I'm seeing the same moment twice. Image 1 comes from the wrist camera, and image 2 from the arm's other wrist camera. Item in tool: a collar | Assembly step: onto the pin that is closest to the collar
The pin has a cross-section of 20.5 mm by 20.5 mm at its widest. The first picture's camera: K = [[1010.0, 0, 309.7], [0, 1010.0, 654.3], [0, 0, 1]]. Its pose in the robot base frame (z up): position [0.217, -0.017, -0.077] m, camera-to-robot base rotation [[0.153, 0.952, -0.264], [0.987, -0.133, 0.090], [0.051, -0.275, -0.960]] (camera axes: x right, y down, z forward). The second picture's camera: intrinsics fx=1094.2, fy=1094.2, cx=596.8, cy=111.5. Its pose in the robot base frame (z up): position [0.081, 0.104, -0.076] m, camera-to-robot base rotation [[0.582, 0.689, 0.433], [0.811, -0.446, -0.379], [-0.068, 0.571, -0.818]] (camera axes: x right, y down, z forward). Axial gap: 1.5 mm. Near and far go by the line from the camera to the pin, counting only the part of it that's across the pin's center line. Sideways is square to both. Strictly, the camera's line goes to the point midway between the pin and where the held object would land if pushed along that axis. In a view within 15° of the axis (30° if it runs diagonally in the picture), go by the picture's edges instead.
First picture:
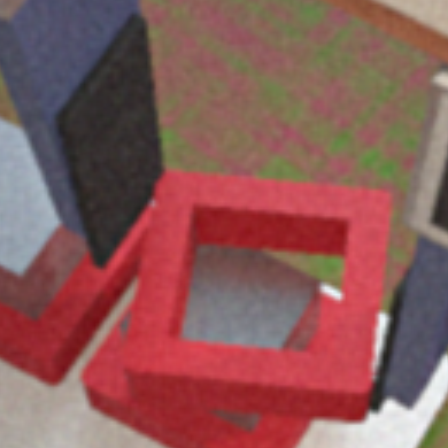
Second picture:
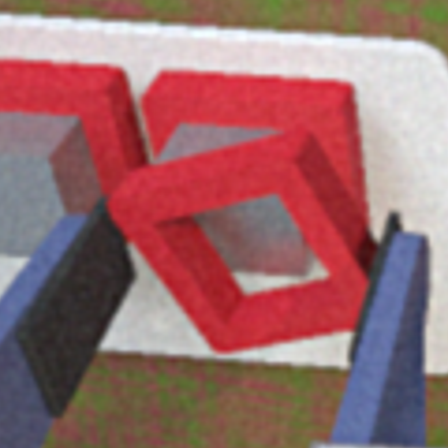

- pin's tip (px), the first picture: [222, 303]
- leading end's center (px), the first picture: [263, 314]
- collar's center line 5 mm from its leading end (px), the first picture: [261, 289]
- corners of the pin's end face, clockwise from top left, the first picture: [195, 217], [323, 281], [250, 394], [118, 326]
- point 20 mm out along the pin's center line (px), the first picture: [216, 200]
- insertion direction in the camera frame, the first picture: [-0.05, 0.27, 0.96]
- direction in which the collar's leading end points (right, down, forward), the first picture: [0.00, 0.31, 0.95]
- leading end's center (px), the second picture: [269, 230]
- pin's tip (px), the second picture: [233, 223]
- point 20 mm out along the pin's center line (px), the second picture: [183, 320]
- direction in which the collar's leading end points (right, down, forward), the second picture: [0.13, -0.55, 0.82]
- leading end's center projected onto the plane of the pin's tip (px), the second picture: [272, 224]
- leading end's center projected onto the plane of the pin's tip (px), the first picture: [263, 320]

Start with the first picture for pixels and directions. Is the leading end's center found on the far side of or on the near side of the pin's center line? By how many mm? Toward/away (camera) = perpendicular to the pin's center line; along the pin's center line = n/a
2.7 mm to the near side

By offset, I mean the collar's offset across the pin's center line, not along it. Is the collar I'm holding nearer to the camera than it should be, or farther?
It's nearer than it should be.

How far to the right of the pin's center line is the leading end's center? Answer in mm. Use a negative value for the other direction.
5.5

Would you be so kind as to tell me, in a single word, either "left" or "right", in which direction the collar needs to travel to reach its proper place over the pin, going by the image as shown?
left

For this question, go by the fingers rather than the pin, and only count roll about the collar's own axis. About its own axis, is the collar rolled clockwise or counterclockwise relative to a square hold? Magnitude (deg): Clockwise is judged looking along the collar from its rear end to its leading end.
22 degrees counterclockwise

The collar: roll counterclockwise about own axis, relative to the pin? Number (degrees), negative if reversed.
22

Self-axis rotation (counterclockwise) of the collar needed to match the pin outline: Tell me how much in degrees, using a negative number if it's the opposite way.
-22

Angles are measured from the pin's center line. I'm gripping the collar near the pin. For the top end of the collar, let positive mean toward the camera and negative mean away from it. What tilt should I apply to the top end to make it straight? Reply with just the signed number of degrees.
2

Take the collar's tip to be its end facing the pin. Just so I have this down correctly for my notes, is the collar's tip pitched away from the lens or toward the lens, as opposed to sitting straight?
Toward

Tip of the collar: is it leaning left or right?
Right.

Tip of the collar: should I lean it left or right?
Left.

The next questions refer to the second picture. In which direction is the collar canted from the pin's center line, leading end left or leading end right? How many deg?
3 degrees right

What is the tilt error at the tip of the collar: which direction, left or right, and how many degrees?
Right, 3°

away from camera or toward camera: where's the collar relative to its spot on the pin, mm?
toward camera, 3.3 mm

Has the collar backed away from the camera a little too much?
No
